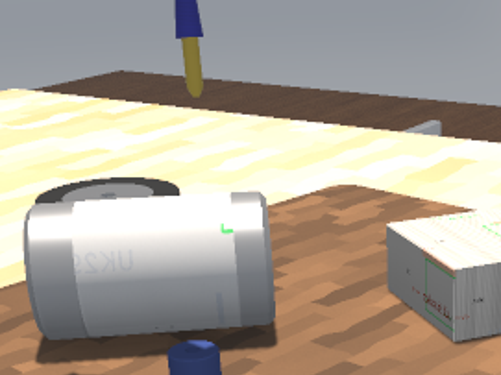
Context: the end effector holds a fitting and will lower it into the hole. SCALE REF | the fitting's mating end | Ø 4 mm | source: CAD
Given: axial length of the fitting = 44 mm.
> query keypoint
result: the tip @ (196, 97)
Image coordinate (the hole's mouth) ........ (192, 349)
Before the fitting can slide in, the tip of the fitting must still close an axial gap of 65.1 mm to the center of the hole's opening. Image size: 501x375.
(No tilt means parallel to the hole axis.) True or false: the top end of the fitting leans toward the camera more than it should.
False
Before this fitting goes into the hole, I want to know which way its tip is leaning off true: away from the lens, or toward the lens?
Toward the lens
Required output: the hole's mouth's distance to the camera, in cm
29.6 cm
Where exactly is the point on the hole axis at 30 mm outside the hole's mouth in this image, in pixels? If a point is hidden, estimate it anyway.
(180, 241)
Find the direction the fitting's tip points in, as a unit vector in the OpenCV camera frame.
[0.06, 0.94, 0.33]
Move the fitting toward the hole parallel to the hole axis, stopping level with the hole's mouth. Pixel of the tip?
(220, 347)
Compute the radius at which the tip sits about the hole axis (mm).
7.4 mm
